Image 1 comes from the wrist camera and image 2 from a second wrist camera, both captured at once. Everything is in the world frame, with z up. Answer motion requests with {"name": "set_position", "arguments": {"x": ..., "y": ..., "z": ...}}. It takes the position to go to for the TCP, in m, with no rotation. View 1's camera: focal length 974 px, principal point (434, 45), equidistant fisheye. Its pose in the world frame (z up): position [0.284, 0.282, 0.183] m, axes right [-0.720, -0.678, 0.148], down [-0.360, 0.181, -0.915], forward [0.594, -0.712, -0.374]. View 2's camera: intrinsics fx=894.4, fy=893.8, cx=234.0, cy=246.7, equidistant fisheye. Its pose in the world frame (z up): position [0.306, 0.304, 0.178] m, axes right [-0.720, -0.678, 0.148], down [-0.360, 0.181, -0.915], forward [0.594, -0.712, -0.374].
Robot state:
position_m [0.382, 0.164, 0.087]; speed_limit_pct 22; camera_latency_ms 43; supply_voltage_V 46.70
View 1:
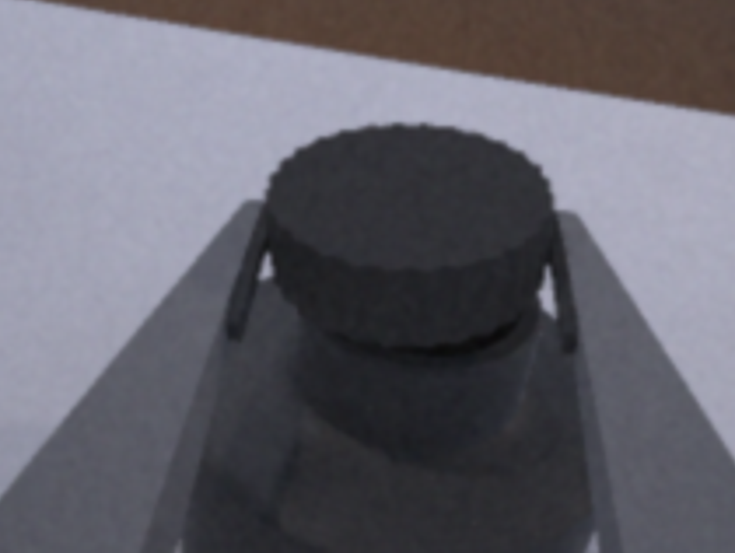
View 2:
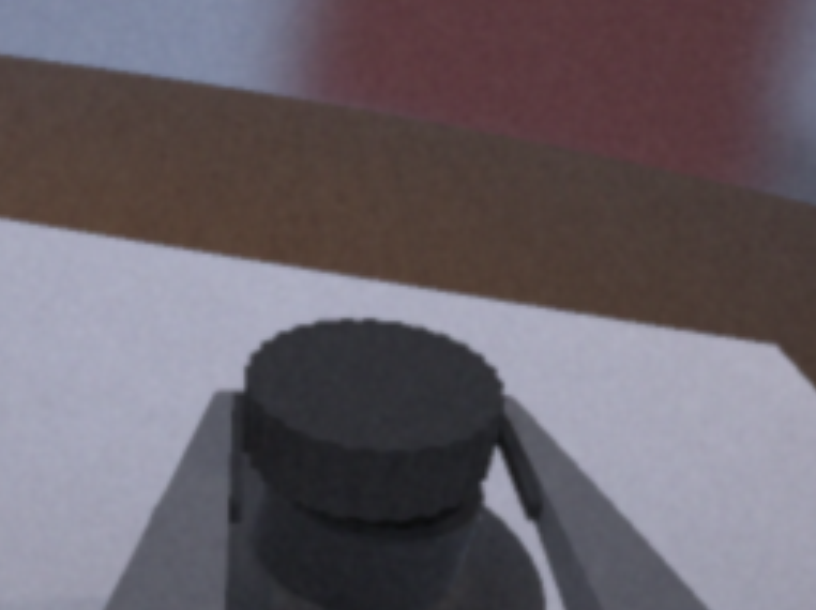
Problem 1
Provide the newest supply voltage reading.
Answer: 46.70 V
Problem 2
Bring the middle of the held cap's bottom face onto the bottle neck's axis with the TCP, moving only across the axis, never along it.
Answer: {"name": "set_position", "arguments": {"x": 0.379, "y": 0.162, "z": 0.087}}
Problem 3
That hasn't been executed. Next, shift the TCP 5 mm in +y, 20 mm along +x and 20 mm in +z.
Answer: {"name": "set_position", "arguments": {"x": 0.402, "y": 0.169, "z": 0.107}}
